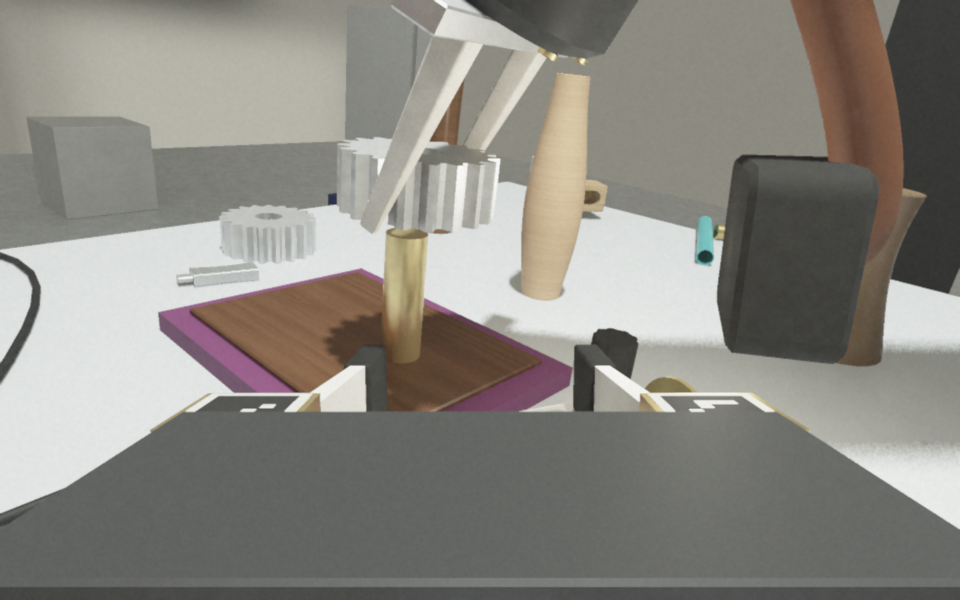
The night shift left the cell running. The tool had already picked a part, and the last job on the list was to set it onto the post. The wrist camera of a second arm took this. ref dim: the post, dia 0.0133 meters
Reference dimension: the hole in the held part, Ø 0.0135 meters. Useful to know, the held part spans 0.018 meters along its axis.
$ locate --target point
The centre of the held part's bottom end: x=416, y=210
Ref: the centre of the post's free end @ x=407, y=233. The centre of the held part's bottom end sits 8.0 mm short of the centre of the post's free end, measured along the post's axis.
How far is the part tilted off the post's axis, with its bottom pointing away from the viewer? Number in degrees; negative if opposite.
0

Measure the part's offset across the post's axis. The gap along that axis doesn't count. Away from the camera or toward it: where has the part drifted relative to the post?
Toward it

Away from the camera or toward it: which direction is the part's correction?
Away from the camera.

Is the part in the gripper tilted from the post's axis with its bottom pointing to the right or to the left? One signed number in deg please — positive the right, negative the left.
0

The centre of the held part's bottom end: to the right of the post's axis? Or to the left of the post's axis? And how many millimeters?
2.4 mm right

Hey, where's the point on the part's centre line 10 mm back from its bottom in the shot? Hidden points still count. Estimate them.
x=418, y=177

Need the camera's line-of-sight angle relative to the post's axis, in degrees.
74

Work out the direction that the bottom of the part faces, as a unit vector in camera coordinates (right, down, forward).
[-0.10, 0.92, 0.37]

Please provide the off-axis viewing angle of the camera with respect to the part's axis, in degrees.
76

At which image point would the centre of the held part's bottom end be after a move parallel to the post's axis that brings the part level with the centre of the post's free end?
x=414, y=235

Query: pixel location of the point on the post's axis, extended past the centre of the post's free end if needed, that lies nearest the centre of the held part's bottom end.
x=408, y=207
